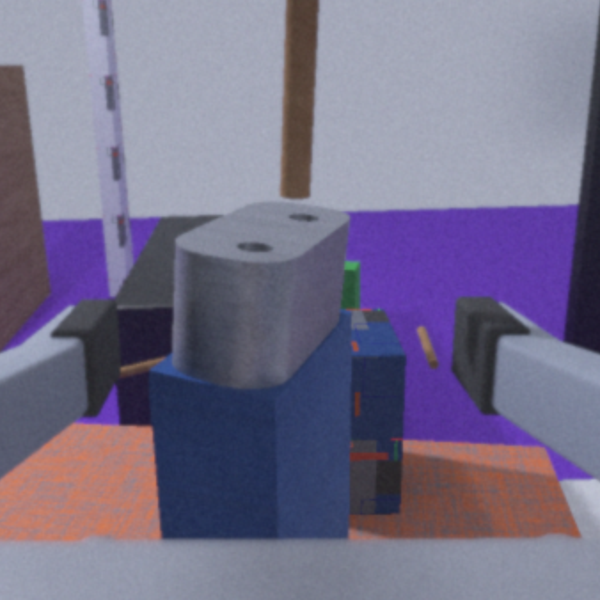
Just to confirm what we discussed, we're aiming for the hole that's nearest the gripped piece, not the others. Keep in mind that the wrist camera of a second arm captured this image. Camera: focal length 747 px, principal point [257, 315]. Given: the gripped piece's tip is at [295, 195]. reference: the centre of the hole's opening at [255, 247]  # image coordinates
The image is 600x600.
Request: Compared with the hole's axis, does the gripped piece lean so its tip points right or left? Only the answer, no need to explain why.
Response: right
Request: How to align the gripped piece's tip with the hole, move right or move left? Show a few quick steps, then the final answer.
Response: Tip at [295, 195], hole at [255, 247]
Gap along the axis ≈ 10.0 mm
Pushed straight in, it lands at [290, 244]
Its miss has a component of 35.5 px right
Scale that way ≈ 4.94 px/mm
Offset = 35.5 / 4.94 = 7.2 mm
=> left
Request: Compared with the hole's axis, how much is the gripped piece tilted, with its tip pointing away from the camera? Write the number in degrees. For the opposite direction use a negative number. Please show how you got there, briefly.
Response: If it were straight, the gripped piece would be seen about 79° from end-on
It's seen about 76° from end-on
Its rear end leans 79 - 76 = 3° toward the camera, so its tip points away from the camera
=> 3
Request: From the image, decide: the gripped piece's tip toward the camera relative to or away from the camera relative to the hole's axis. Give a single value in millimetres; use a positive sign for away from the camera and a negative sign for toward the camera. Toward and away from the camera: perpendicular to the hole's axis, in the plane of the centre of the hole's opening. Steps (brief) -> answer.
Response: Tip at [295, 195], hole at [255, 247]
Gap along the axis ≈ 10.0 mm
Pushed straight in, it lands at [290, 244]
Its miss has a component of 5.6 px away from the camera
Scale that way ≈ 1.3 px/mm
Offset = 5.6 / 1.3 = 4.3 mm
=> 4.3
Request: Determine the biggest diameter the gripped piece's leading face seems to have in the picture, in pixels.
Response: 31
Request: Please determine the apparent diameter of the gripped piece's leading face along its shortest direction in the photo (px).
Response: 7
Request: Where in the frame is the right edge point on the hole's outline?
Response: [273, 248]
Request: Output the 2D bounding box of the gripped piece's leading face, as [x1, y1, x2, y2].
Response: [279, 192, 310, 199]
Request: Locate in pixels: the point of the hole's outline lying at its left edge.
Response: [236, 245]
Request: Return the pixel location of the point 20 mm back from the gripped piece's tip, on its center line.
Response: [299, 92]
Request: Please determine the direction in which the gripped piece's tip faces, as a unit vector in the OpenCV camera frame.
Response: [-0.02, 0.92, 0.39]
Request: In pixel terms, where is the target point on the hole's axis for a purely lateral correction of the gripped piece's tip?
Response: [258, 197]
